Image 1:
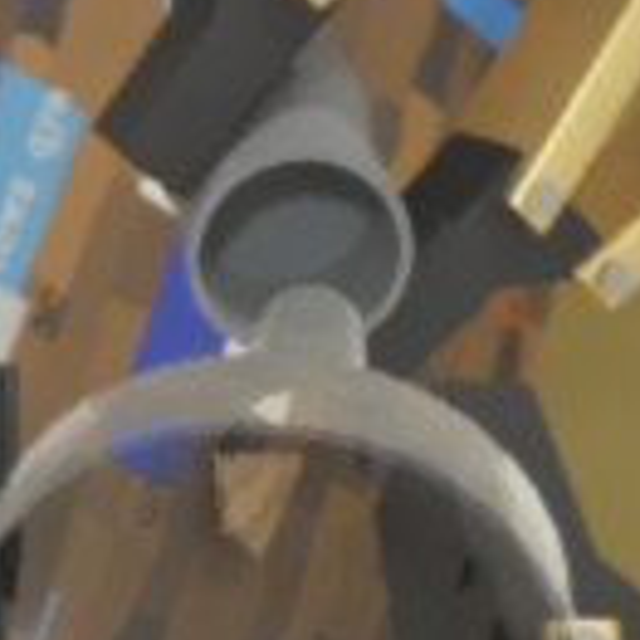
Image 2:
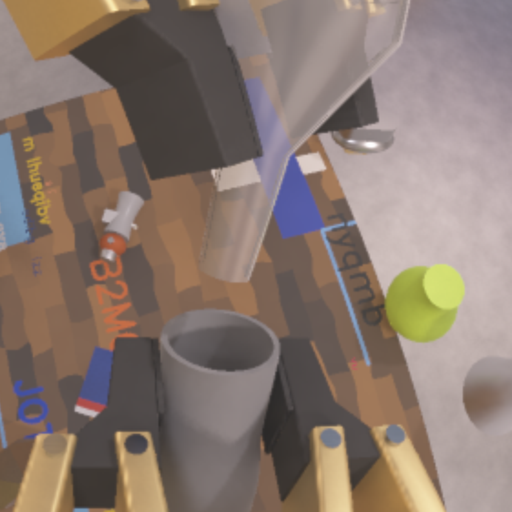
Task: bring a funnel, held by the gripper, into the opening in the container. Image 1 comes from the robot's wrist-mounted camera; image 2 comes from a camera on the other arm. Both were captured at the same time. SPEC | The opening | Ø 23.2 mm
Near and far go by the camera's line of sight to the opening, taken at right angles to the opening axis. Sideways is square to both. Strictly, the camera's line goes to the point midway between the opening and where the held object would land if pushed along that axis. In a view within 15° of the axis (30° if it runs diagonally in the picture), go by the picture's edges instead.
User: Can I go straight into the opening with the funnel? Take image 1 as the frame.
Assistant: Not yet. Swing the funnel's tail end 10° right and 6° farther from the camera, pivoting on its tip. Then guide it straight in.
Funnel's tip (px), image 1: (311, 332)
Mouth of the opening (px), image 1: (300, 256)
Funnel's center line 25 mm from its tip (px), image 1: (296, 447)
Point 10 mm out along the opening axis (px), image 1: (313, 294)
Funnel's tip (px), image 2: (223, 272)
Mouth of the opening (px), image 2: (221, 339)
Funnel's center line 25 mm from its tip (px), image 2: (254, 152)
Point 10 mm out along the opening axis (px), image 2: (226, 298)
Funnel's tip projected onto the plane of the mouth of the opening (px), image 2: (215, 334)
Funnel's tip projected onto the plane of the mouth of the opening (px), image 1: (293, 272)
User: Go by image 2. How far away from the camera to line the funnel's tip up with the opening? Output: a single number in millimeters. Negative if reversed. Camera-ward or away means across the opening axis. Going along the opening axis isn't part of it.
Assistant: -1.7
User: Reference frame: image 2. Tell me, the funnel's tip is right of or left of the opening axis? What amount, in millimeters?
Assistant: 1.3 mm left
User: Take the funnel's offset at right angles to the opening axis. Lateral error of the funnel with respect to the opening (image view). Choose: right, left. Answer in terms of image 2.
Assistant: Left
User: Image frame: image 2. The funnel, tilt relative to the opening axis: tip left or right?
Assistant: Left
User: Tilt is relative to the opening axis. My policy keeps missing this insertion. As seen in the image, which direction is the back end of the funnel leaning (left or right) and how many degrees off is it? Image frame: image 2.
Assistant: Right, 8 degrees
